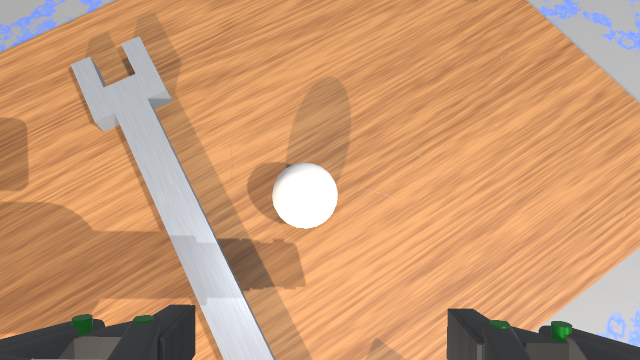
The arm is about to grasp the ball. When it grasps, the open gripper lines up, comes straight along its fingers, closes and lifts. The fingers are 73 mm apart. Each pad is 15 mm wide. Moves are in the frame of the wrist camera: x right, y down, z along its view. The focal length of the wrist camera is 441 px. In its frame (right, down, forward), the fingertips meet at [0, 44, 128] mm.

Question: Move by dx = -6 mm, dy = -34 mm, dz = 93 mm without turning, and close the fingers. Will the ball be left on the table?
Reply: No

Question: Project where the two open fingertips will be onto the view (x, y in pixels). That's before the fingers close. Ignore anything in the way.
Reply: [236, 200] and [381, 201]
